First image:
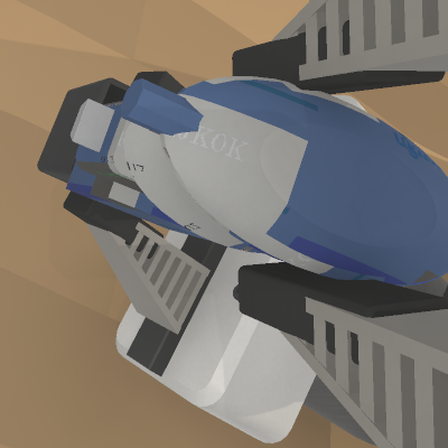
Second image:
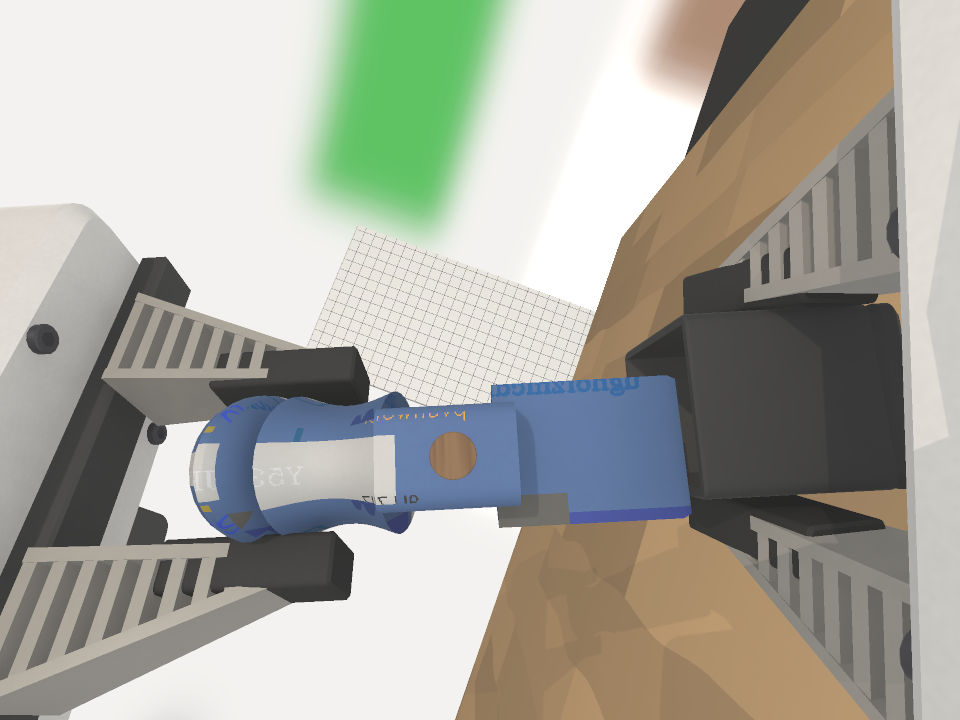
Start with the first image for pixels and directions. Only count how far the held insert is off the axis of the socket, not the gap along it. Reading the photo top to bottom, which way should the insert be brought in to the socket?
Toward the top
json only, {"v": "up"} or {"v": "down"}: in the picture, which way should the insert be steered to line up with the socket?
{"v": "up"}
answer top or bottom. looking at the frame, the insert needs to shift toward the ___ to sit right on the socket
top
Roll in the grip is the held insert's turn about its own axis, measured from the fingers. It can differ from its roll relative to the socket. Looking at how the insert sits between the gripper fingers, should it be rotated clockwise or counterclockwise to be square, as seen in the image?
Counterclockwise
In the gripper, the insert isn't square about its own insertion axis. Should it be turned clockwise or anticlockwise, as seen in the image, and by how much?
anticlockwise, 23°
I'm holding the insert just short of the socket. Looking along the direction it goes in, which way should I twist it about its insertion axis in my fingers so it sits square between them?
Counterclockwise
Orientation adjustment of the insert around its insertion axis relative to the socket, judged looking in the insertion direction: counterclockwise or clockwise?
clockwise
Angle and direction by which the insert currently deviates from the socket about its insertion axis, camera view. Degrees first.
2° counterclockwise
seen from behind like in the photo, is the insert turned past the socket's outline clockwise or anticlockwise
anticlockwise
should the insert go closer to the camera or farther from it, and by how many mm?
farther from the camera, 4.5 mm
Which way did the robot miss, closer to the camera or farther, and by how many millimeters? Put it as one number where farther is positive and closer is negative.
-4.5 mm
